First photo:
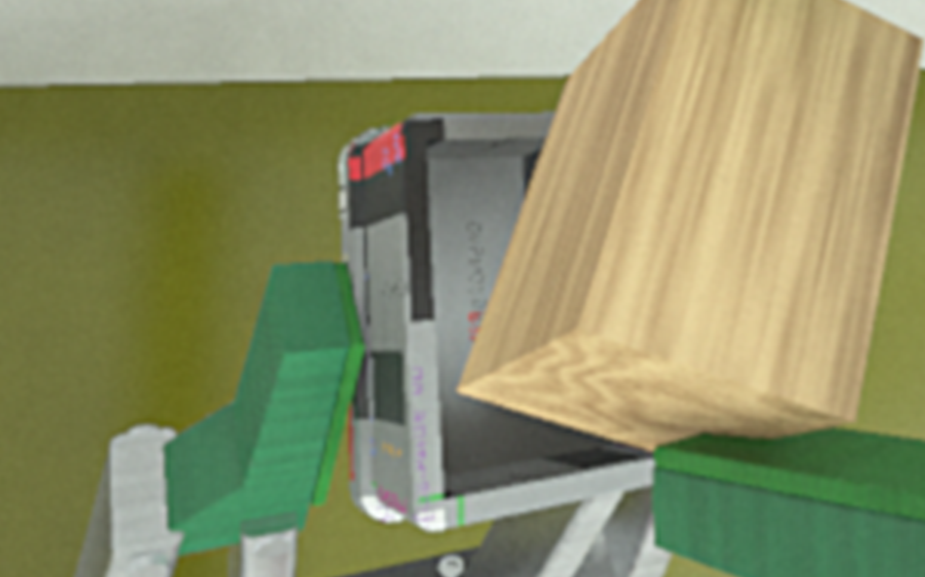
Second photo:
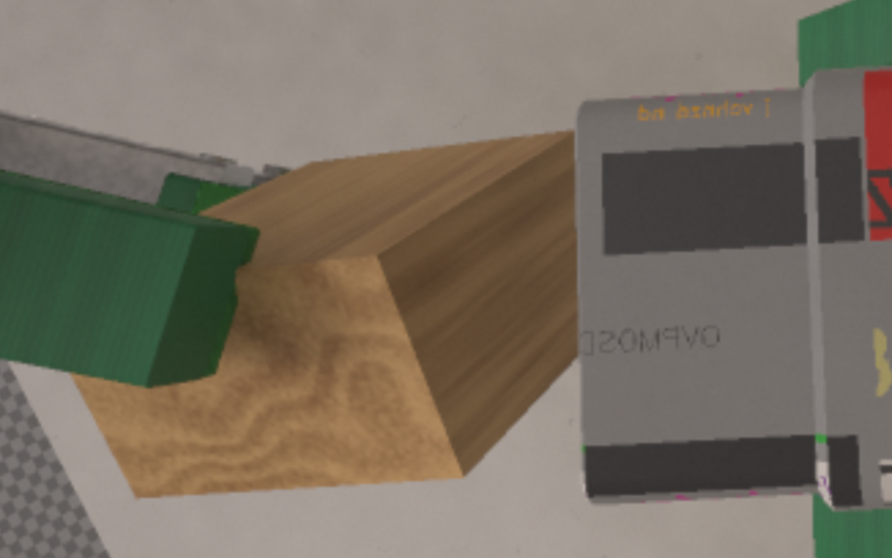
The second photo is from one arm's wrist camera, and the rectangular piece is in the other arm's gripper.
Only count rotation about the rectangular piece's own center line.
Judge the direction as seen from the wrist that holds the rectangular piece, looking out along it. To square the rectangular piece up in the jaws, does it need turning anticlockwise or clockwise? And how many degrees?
Anticlockwise, 24°
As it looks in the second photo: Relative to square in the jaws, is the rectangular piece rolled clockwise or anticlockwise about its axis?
Anticlockwise
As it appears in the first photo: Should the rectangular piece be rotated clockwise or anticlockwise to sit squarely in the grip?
Anticlockwise
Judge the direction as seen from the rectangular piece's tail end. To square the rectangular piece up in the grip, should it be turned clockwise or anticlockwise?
Anticlockwise
